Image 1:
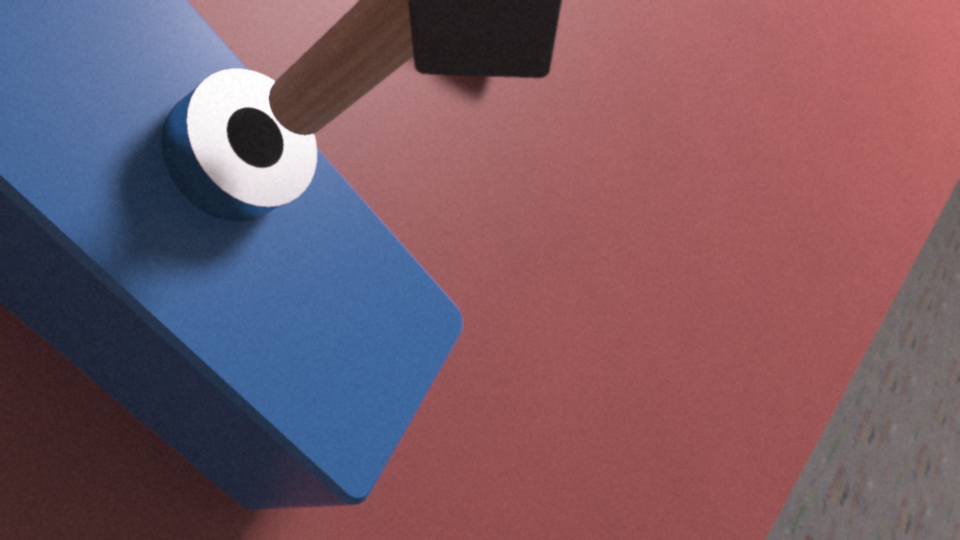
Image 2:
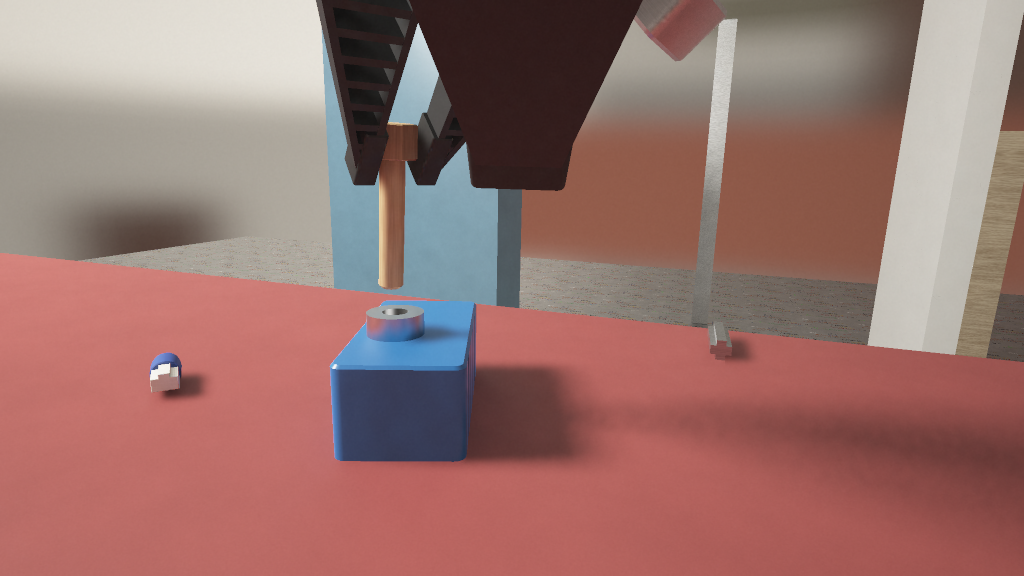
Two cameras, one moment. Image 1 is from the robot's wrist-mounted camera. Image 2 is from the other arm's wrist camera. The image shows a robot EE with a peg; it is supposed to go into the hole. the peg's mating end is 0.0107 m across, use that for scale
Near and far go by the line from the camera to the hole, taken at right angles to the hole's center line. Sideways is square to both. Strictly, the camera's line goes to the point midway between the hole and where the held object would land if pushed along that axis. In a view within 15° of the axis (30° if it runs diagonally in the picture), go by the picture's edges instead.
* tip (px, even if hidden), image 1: (294, 108)
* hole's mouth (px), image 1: (255, 137)
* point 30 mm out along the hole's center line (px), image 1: (356, 72)
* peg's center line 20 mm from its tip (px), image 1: (354, 56)
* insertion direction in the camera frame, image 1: [-0.69, 0.23, 0.68]
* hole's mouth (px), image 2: (395, 311)
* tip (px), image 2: (391, 286)
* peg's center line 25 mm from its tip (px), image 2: (391, 231)
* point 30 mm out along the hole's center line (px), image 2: (393, 245)
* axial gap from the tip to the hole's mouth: 11.4 mm
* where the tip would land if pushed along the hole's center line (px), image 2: (391, 311)
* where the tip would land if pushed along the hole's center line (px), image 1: (259, 131)
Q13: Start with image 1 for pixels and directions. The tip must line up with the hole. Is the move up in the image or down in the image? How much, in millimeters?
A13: 0.5 mm down
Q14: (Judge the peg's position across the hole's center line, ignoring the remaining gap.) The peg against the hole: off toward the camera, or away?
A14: away
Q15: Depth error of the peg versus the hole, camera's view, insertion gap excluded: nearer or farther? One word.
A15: farther
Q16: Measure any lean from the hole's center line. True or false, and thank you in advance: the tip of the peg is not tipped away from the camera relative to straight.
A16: False
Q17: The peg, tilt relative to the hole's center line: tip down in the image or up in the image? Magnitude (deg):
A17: 4° down
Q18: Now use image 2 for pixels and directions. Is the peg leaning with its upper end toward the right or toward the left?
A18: Its upper end is leaning toward the right.
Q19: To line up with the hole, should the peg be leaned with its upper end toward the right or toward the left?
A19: Its upper end should be leaned toward the left.
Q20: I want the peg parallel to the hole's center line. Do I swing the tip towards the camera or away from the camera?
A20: towards
